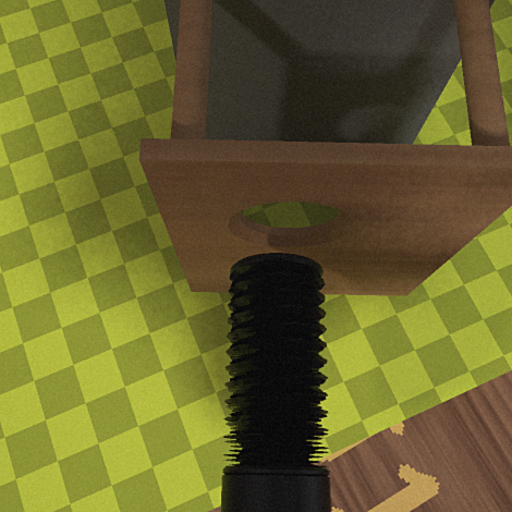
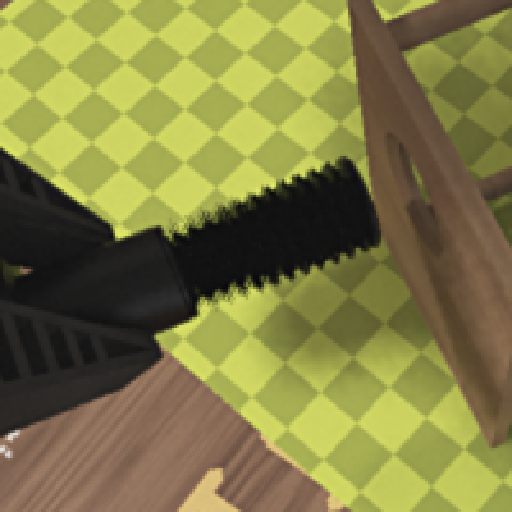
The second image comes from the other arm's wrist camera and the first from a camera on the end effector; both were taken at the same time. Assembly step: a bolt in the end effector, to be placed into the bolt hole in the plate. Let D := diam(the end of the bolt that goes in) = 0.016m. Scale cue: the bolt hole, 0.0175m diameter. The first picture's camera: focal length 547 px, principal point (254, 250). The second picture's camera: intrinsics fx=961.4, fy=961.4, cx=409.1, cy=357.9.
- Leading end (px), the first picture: (276, 269)
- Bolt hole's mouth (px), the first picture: (290, 226)
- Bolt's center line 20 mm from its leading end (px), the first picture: (276, 392)
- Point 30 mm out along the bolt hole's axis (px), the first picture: (291, 408)
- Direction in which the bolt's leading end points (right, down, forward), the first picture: [0.02, -0.92, 0.39]
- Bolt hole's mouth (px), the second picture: (413, 195)
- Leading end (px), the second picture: (362, 201)
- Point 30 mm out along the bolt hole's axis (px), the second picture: (239, 269)
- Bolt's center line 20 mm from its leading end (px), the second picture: (245, 246)
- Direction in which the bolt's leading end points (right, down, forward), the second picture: [0.91, -0.38, 0.19]
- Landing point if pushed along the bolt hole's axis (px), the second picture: (407, 182)
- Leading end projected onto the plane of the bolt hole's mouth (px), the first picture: (276, 225)

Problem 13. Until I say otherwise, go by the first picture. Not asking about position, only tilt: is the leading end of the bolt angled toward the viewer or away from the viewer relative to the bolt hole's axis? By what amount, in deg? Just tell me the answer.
4° away

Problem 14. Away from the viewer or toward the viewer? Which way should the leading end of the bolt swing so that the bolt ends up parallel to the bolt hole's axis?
Toward

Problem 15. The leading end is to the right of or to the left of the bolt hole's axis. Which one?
Left

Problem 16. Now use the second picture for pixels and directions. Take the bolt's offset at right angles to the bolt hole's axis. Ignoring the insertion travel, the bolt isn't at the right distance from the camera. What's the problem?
It's too far from the camera.

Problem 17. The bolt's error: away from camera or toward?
Away from the camera.

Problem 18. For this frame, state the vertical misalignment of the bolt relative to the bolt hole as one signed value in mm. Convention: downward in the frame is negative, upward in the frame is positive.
+2.3 mm
